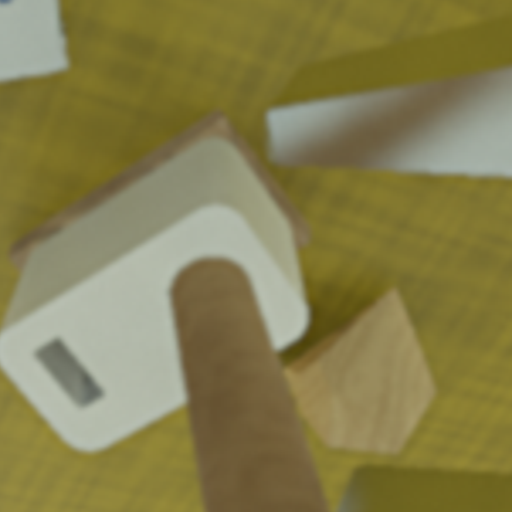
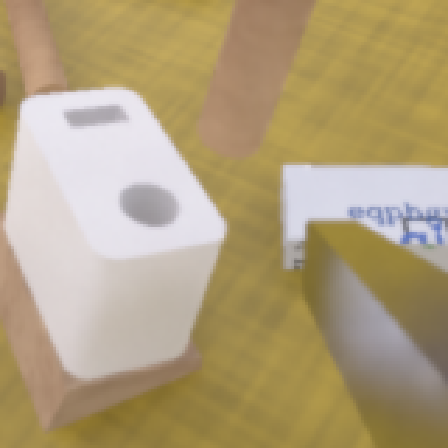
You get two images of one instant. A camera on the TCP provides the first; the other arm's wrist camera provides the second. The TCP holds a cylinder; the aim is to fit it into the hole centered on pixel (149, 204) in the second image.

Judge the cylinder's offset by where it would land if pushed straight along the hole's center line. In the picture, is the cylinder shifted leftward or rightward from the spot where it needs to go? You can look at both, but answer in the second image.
It's shifted rightward.
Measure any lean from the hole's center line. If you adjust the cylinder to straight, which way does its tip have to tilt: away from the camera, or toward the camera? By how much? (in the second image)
Toward the camera, 6.1 degrees
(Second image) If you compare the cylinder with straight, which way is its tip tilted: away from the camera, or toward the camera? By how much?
Away from the camera, 6.1 degrees
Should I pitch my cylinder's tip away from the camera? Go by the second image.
No.
